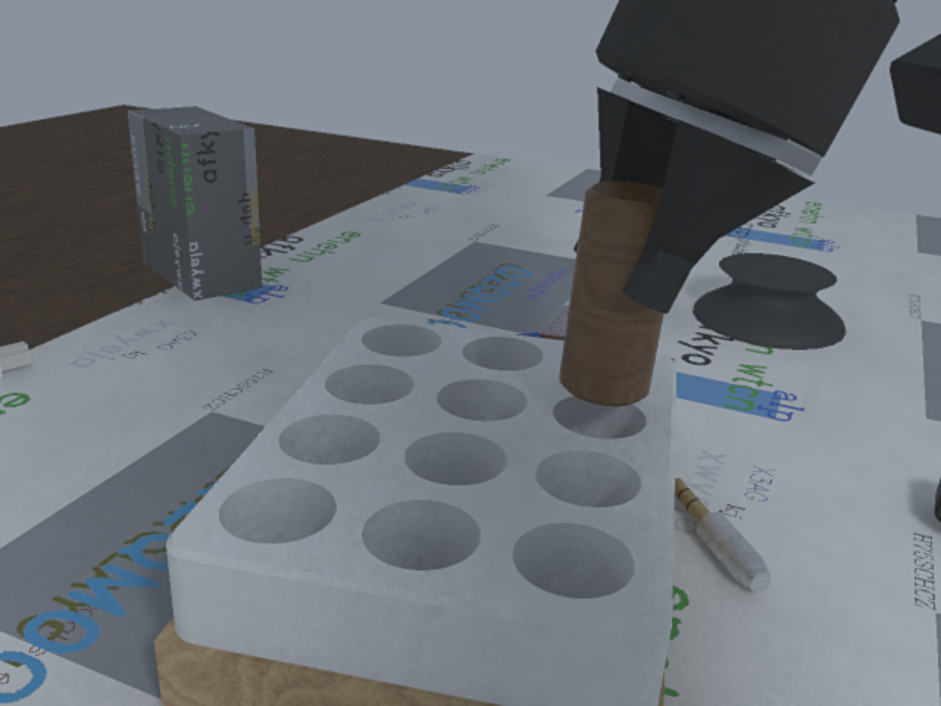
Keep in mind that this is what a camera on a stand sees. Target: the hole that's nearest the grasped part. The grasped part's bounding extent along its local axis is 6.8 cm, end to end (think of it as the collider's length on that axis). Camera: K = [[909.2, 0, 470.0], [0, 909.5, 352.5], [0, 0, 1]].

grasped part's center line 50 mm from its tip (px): [626, 247]
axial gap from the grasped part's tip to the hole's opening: 9.6 mm
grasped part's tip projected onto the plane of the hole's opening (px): [600, 413]
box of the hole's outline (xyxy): [552, 394, 646, 438]
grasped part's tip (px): [603, 388]
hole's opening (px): [599, 415]
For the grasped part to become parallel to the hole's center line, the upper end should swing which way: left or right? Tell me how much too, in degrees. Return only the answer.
left, 2°
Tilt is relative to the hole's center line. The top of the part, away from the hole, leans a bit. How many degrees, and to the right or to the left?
2° to the right
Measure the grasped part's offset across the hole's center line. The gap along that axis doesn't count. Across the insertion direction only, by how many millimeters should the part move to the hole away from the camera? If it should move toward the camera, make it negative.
-1.9 mm
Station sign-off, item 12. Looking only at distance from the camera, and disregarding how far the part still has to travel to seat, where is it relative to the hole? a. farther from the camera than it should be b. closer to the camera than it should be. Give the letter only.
a
